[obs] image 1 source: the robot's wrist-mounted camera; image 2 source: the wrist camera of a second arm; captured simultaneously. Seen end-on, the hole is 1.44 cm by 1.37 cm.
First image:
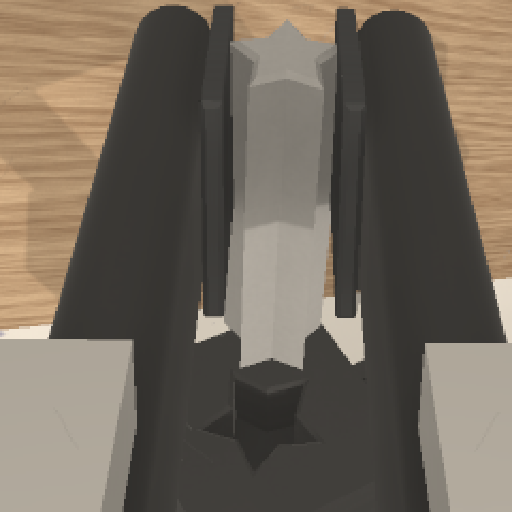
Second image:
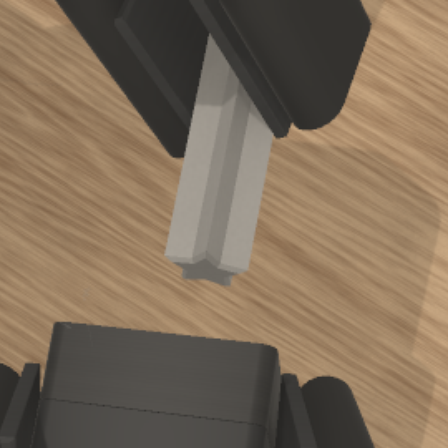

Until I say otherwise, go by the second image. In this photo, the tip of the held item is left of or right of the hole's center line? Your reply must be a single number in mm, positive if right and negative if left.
1.5

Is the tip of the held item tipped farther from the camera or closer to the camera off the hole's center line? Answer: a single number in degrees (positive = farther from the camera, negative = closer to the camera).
1
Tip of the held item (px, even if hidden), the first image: [271, 338]
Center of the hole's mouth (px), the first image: [262, 418]
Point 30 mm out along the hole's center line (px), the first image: [262, 255]
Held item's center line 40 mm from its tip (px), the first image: [286, 74]
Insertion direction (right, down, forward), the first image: [-0.04, 0.72, 0.69]
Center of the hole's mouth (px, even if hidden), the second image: [178, 369]
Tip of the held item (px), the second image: [205, 272]
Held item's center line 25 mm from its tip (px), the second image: [237, 106]
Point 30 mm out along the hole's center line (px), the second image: [211, 164]
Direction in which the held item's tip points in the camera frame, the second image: [-0.18, 0.97, -0.16]
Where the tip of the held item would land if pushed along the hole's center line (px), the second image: [189, 371]
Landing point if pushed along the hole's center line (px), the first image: [271, 411]

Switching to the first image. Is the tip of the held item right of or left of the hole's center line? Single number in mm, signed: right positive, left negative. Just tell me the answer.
1.1
